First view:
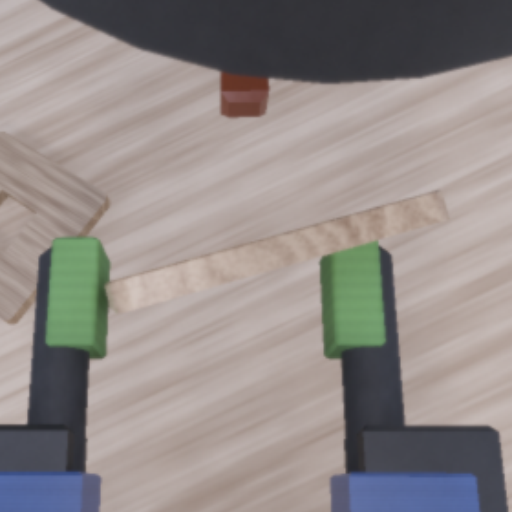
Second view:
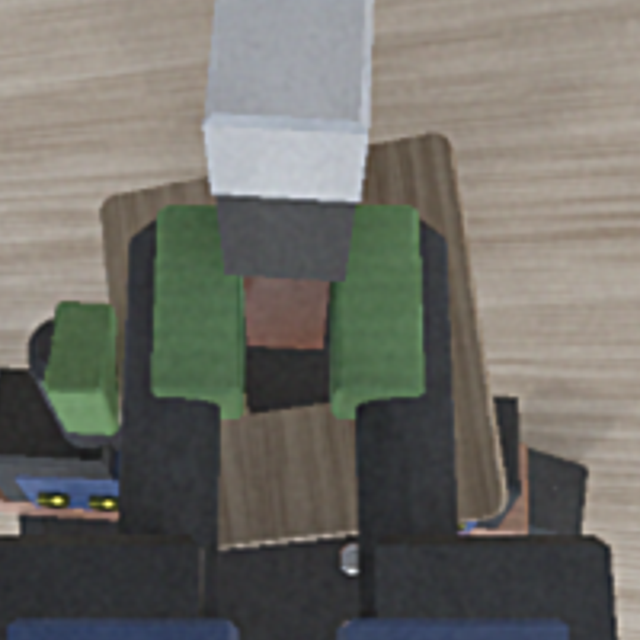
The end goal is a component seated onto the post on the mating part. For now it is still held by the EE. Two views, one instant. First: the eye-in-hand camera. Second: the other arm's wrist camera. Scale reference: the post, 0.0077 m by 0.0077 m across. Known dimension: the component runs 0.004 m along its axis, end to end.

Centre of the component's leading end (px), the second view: (288, 347)
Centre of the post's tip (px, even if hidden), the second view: (287, 316)
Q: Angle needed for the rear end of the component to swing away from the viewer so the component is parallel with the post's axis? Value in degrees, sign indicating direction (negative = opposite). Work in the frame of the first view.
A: -16
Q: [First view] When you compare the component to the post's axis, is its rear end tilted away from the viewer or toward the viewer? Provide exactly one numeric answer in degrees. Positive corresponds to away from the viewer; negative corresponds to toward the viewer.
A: 16
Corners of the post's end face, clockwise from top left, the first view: (228, 102), (260, 102), (258, 117), (228, 117)
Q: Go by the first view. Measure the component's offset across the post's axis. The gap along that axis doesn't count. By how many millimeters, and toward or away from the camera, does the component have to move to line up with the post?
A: 3.9 mm toward the camera.
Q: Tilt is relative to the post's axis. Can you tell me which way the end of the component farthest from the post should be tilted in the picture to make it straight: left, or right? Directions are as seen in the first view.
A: Left
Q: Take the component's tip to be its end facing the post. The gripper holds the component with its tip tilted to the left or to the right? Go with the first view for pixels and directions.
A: The tip is tilted to the left.
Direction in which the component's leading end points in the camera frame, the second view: [-0.28, -0.11, -0.95]
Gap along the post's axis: 21.7 mm
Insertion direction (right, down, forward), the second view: [0.00, -0.36, -0.93]
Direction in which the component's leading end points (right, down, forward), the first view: [-0.27, -0.96, -0.05]
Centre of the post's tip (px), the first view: (244, 110)
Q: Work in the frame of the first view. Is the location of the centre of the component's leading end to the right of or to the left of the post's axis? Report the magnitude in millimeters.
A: 0.2 mm left
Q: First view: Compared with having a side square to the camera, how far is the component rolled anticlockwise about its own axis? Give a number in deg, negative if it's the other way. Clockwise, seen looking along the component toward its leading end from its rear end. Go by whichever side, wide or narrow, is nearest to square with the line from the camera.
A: -13
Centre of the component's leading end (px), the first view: (244, 244)
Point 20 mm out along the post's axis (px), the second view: (286, 373)
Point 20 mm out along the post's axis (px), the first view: (245, 227)
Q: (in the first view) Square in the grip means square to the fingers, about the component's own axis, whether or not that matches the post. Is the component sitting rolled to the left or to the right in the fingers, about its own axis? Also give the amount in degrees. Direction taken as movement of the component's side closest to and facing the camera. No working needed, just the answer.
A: 11 degrees right
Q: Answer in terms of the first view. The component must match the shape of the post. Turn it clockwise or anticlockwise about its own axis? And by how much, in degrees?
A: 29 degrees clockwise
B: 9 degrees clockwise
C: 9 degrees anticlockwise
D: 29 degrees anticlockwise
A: C
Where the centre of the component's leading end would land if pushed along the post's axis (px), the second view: (289, 282)
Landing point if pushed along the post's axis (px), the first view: (243, 121)
